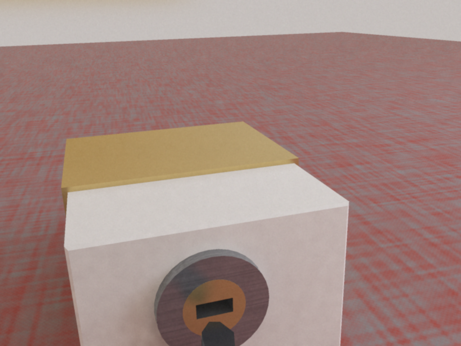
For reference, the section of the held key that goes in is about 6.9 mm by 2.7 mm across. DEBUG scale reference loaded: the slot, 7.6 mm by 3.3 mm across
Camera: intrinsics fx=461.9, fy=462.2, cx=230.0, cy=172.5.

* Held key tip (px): [214, 327]
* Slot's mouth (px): [214, 308]
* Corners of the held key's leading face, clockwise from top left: [208, 321], [220, 321], [219, 333], [208, 333]
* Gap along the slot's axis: 5.1 mm
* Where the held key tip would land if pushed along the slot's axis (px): [207, 311]
